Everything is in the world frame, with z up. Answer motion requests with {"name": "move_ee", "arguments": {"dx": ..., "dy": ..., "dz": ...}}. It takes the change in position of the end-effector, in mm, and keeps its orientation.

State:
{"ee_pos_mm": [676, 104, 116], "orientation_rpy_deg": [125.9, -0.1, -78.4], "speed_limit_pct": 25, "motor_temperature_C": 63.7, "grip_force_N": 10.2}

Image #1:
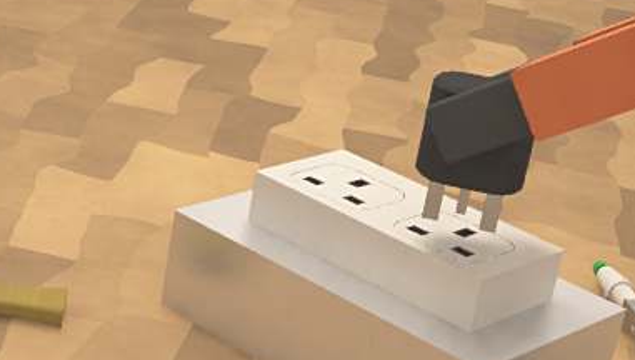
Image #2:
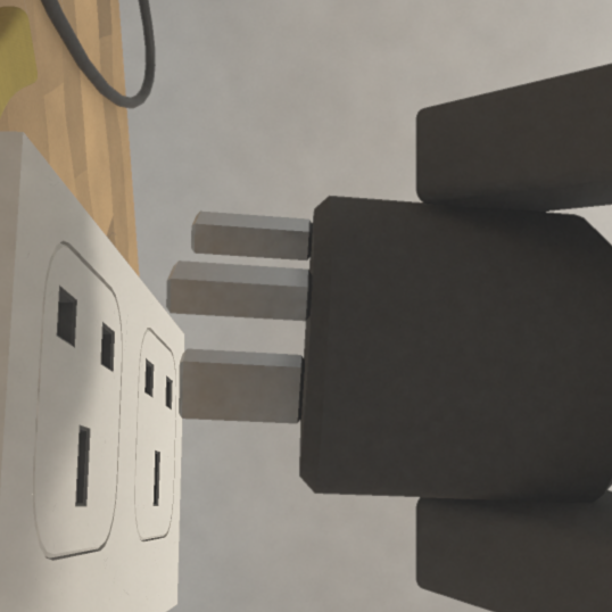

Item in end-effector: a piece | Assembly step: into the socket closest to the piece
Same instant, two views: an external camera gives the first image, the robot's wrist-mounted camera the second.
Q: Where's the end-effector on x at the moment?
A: 676 mm

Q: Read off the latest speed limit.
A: 25%
